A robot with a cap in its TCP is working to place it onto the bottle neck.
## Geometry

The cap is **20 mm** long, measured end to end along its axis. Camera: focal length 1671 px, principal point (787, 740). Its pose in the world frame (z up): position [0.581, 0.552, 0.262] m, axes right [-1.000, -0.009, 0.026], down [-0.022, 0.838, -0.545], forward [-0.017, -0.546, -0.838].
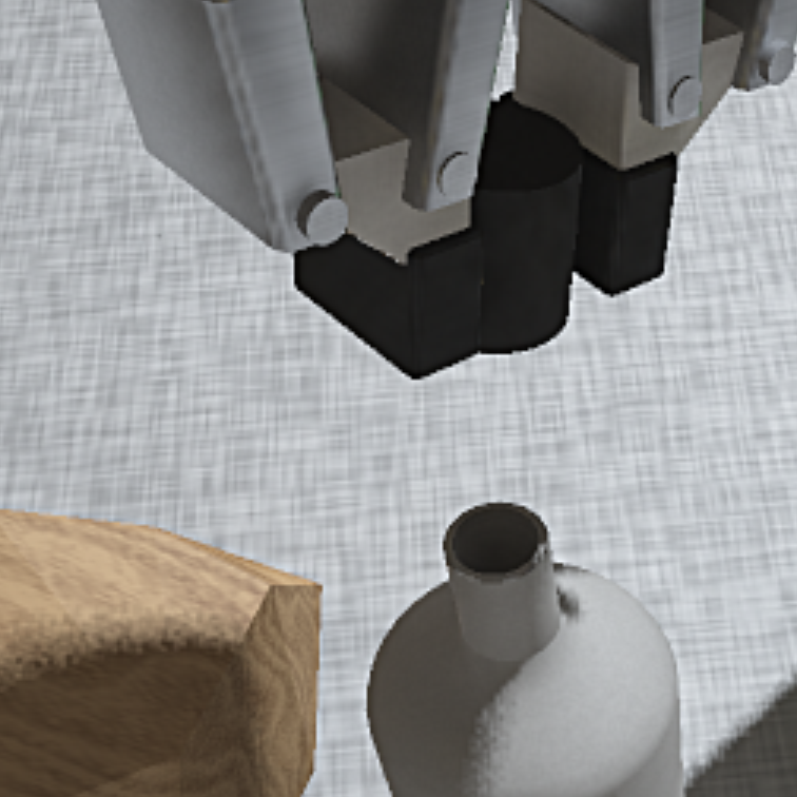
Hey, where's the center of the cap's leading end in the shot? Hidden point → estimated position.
(485, 306)

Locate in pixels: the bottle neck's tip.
(495, 540)

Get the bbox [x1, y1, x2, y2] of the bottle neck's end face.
[442, 500, 548, 582]

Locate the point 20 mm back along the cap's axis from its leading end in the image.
(494, 144)

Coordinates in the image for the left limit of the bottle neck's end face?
(442, 548)

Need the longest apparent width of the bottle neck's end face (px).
106 px

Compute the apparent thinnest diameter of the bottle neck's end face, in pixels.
81 px

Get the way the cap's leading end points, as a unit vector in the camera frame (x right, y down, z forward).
[-0.18, 0.66, 0.73]

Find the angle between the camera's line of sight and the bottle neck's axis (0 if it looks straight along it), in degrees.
40°

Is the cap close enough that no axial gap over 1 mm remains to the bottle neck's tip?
no

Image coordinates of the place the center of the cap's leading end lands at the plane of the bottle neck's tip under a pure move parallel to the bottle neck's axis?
(518, 505)

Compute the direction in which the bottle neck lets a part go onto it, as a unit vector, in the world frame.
[0.00, 0.00, -1.00]

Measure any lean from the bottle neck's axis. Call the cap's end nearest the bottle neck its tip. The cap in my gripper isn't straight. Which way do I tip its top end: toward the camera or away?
Toward the camera.

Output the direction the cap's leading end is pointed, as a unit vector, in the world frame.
[0.15, 0.16, -0.98]

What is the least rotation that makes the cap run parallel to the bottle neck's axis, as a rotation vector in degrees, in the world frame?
[-9, 9, 0]

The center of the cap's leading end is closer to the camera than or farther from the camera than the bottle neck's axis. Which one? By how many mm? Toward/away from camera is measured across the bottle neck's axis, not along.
farther, 5 mm

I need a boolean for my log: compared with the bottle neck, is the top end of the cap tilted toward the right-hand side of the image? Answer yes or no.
yes

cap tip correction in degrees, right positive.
10

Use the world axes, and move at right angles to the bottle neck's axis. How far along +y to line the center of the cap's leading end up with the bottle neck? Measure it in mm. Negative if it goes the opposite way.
6

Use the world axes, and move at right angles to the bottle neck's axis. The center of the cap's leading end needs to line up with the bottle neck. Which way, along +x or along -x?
+x
